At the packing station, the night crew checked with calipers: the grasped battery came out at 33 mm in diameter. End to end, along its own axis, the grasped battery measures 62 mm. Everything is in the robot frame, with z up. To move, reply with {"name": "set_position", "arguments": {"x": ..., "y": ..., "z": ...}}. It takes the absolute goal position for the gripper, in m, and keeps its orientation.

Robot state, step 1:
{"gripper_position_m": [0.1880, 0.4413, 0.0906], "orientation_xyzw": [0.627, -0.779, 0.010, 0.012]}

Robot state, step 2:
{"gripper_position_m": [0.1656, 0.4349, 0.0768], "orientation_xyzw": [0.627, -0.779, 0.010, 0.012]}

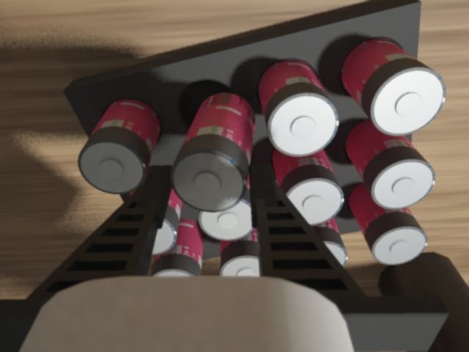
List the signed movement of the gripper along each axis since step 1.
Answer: [-0.0224, -0.0064, -0.0138]
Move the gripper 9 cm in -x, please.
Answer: {"name": "set_position", "arguments": {"x": 0.0756, "y": 0.4349, "z": 0.0768}}
